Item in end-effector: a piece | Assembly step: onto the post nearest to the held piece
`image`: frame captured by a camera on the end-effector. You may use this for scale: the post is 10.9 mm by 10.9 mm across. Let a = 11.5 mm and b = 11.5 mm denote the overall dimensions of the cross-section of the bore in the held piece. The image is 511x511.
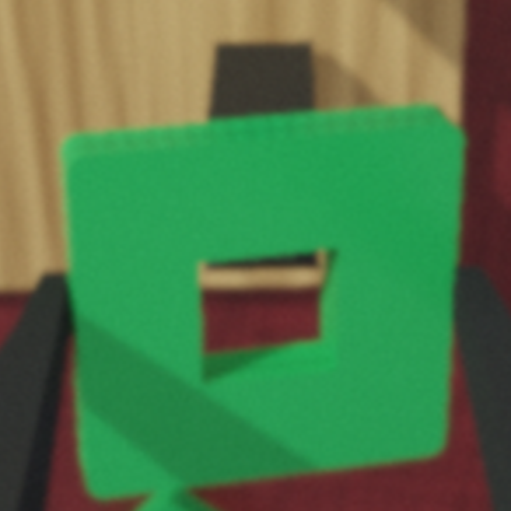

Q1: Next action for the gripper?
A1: Swing the piece's back end 13.1° to the left, pivoting on its leading end. Move the piece 1.2 mm away from the viewer. Then push it straight on.
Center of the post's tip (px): (260, 228)
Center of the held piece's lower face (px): (256, 289)
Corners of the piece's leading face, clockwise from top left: (58, 132), (444, 99), (426, 424), (81, 467)
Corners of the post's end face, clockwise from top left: (222, 195), (297, 194), (298, 260), (224, 262)
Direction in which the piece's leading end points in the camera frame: [-0.21, -0.46, 0.86]
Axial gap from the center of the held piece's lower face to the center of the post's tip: 14.0 mm
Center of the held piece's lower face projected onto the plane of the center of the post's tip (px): (259, 217)
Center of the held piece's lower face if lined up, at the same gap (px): (258, 302)
